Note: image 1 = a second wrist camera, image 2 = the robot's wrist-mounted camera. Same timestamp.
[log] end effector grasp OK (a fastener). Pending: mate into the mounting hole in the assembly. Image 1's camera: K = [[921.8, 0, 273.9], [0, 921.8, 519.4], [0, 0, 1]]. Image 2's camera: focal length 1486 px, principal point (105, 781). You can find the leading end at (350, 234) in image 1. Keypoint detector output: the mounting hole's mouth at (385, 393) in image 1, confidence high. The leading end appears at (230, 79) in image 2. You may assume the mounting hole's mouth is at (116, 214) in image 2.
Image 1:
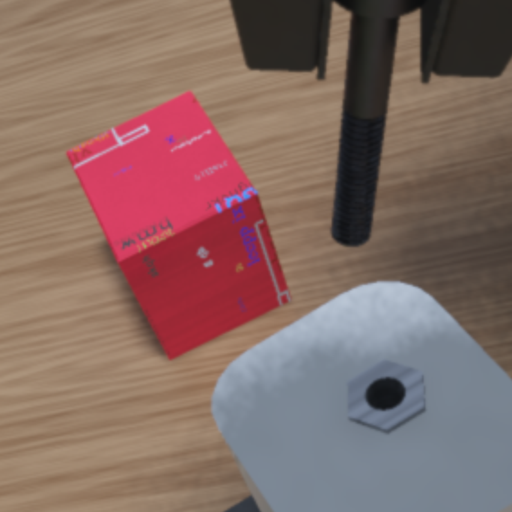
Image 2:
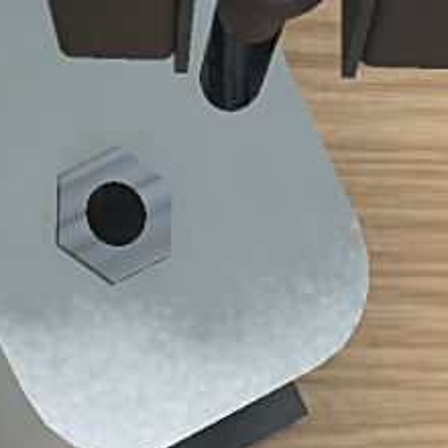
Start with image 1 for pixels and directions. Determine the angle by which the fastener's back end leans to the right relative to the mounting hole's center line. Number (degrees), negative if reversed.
15.2
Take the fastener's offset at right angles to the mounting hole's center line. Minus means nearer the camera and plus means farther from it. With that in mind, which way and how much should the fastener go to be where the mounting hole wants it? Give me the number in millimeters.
+1.2 mm
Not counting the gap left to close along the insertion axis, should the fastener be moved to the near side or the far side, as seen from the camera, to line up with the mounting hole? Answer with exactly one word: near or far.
far
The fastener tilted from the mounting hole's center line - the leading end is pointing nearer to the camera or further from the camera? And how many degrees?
nearer, 2.6°
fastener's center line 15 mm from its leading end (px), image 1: (363, 122)
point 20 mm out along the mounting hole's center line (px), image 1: (365, 306)
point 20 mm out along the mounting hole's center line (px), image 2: (177, 152)
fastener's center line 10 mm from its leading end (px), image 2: (242, 38)
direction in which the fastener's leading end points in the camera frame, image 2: [0.00, -0.17, 0.99]
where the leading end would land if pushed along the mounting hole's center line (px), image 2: (114, 201)
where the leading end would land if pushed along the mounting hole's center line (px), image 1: (387, 399)
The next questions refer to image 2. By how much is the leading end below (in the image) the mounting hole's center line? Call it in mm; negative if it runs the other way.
-1.2
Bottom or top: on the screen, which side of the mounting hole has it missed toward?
top
